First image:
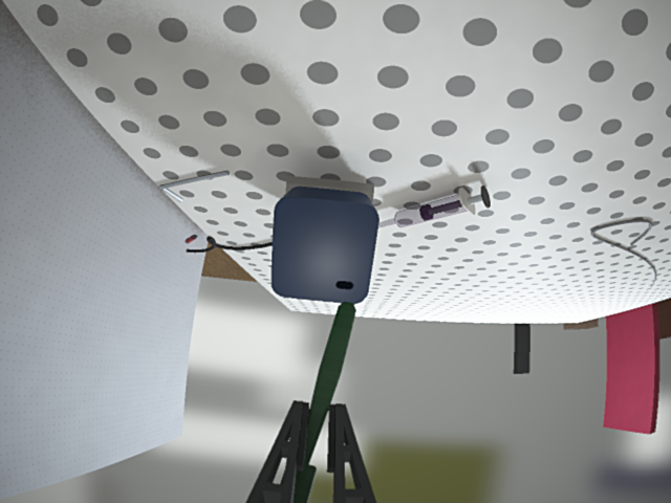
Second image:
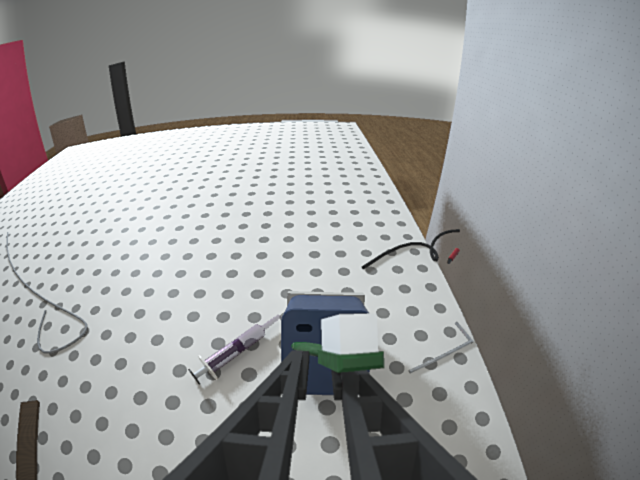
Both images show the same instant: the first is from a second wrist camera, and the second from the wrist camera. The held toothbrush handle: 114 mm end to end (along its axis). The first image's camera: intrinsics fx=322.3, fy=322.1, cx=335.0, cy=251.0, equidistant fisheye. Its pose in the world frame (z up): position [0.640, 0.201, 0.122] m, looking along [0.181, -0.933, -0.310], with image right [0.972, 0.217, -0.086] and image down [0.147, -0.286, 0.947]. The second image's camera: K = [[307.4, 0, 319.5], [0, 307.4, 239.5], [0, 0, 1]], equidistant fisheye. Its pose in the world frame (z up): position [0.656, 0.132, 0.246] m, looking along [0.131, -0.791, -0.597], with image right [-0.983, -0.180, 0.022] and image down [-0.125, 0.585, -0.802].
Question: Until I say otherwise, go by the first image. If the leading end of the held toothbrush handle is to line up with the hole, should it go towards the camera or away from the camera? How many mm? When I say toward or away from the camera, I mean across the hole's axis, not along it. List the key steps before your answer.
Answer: The first image: leading end at (348, 303), hole at (344, 285)
The second image: leading end at (299, 345), hole at (304, 328)
Let g be the gap along the axis, d the offset away from the first image's camera, and s the offset to the right in the first image
s ≈ 1.6 mm
In the first image it looks 10.1 mm out along the axis: 0.41 g + 0.91 d - 0.01 s = 10.1
In the second image it looks 10.8 mm out along the axis: 0.29 g - 0.91 d + 0.29 s = 10.8
Solving: g = 29.2 mm, d = -2.0 mm
=> Away, 2.0 mm
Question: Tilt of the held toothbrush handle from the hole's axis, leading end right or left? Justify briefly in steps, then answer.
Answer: Leading end at (348, 303)
50 mm back along its center line: (326, 382)
If it were straight, that would be at (352, 361)
The difference has a component of 27.3 px left
At about 2.41 px/mm, that's 27.3 / 2.41 = 11.3 mm
Its tail end leans asin(11.3 / 50) = 13° that way, so its leading end points right
=> Right
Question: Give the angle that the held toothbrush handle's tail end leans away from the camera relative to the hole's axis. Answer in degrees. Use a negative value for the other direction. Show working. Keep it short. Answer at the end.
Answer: Leading end at (348, 303)
50 mm back along its center line: (326, 382)
If it were straight, that would be at (352, 361)
The difference has a component of 24.9 px away from the camera
At about 1.81 px/mm, that's 24.9 / 1.81 = 13.8 mm
Its tail end leans asin(13.8 / 50) = 16° that way, so its leading end points towards the camera
=> +16
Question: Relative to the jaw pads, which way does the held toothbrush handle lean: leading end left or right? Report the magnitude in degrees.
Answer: Right, 11 degrees
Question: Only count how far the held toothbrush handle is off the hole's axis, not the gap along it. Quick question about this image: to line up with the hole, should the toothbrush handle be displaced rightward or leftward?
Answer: It should be displaced leftward.
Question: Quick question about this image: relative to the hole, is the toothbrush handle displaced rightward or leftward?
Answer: It's displaced rightward.
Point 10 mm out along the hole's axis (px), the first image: (345, 292)
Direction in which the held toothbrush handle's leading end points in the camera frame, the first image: [0.21, -0.57, 0.79]
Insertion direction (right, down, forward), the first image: [0.01, -0.32, 0.95]
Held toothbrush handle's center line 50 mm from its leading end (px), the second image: (314, 349)
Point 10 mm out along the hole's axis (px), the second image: (303, 332)
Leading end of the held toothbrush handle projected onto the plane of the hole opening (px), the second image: (302, 331)
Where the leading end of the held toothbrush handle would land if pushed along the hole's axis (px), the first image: (347, 281)
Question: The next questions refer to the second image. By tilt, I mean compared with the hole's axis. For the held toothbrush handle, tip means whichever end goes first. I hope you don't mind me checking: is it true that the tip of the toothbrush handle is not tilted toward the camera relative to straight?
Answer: Yes
